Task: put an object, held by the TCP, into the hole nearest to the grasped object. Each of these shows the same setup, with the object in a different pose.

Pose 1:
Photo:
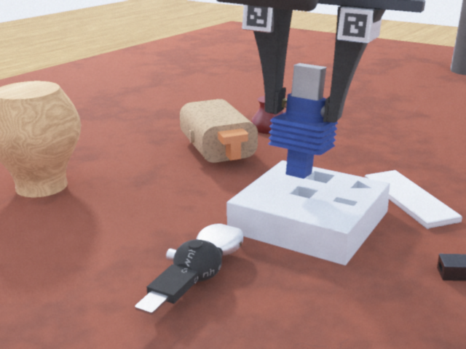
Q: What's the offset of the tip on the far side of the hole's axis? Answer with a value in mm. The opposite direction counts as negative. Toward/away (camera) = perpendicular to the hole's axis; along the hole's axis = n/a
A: 0.5
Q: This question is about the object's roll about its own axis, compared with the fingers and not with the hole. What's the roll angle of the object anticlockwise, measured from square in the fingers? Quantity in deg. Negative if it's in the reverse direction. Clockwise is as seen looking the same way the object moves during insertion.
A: -8.0

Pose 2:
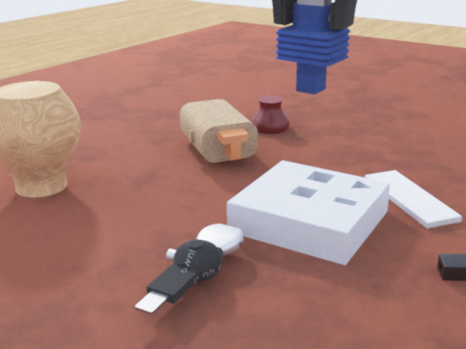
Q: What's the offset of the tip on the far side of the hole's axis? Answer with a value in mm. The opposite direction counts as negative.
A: -0.9
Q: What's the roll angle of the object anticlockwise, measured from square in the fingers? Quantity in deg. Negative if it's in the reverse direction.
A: -4.9

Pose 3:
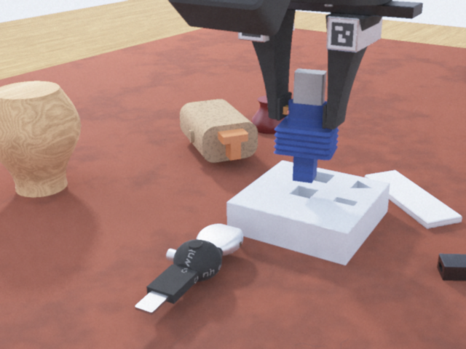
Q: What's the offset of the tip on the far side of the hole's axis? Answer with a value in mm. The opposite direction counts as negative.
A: -0.3
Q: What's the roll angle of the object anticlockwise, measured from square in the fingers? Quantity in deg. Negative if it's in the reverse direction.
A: 11.9

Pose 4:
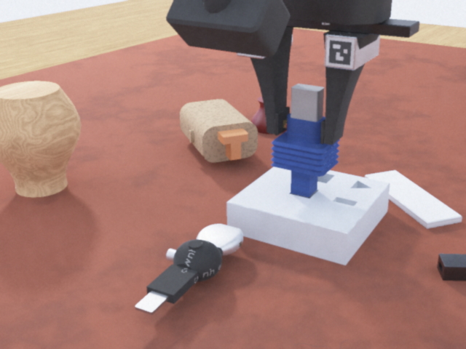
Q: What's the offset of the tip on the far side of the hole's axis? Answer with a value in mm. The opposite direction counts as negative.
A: 0.0
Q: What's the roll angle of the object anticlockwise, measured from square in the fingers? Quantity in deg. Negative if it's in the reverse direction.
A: 0.0

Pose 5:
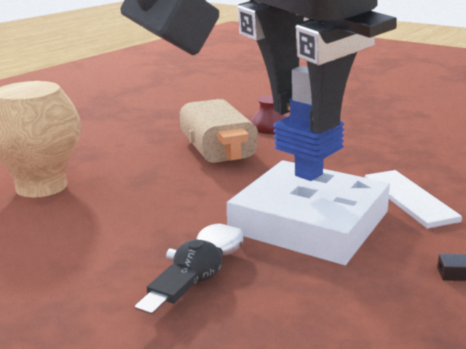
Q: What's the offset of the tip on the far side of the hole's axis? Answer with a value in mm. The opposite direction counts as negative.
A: 0.7
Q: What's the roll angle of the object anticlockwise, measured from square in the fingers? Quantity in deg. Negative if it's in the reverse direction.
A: 12.9

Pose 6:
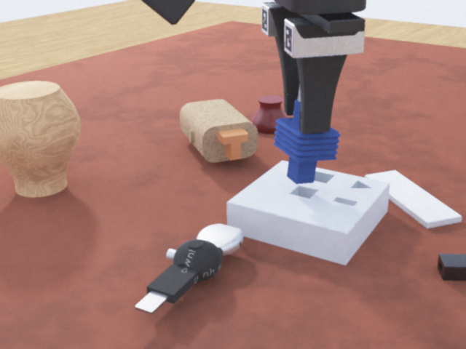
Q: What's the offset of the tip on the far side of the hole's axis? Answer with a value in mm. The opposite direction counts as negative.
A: 1.0
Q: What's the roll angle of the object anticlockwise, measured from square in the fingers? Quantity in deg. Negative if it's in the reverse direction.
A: 11.7
